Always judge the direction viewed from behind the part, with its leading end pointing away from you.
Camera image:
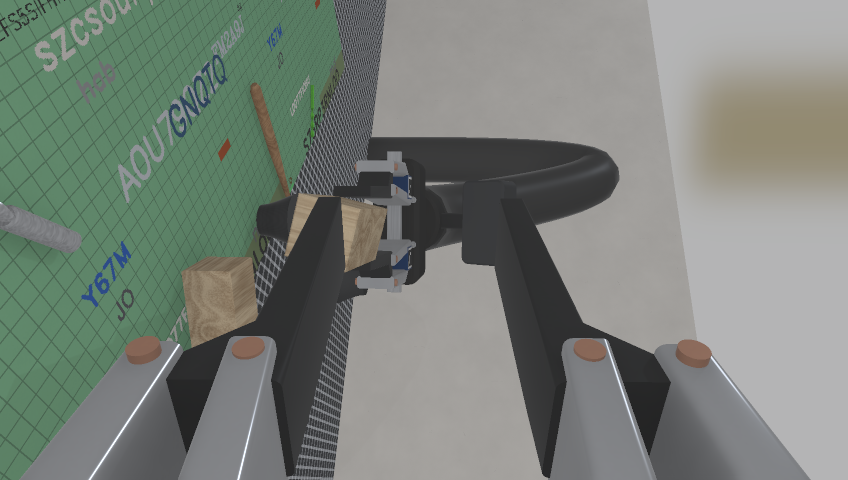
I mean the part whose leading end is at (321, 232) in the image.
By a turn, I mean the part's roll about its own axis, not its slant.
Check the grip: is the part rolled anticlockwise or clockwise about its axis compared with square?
Anticlockwise
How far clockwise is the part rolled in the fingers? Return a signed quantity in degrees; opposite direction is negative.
-14
